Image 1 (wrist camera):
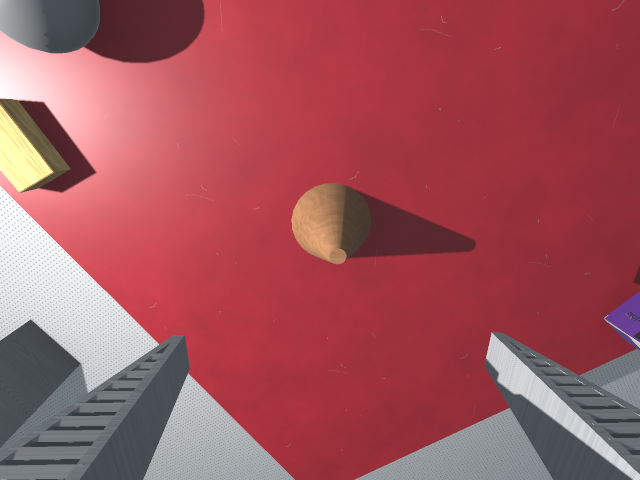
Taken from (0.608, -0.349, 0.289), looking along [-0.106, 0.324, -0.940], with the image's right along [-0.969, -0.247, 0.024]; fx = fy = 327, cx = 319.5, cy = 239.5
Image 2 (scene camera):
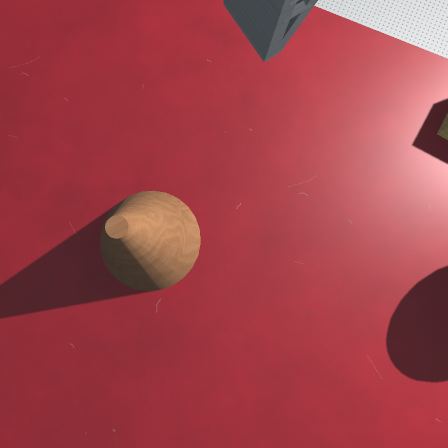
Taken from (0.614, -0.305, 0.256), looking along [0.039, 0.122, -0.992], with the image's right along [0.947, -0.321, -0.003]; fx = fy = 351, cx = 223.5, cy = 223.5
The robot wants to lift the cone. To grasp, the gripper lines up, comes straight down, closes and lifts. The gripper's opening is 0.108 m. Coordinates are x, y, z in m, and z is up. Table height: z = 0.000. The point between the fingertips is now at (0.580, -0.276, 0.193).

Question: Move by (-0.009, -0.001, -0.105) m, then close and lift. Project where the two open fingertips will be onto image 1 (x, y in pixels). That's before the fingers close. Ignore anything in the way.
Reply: (259, 248) and (421, 248)

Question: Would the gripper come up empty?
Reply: Yes.

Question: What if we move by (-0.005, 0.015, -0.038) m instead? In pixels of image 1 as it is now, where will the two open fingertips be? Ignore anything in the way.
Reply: (222, 326) and (445, 325)

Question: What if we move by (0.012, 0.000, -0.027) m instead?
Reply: (182, 305) and (431, 303)

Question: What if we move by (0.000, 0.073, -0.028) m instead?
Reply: (190, 429) and (402, 427)

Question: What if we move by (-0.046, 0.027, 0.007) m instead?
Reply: (295, 443) and (576, 438)

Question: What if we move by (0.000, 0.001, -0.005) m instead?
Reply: (192, 344) and (480, 341)

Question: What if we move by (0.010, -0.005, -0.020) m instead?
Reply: (182, 304) and (447, 303)
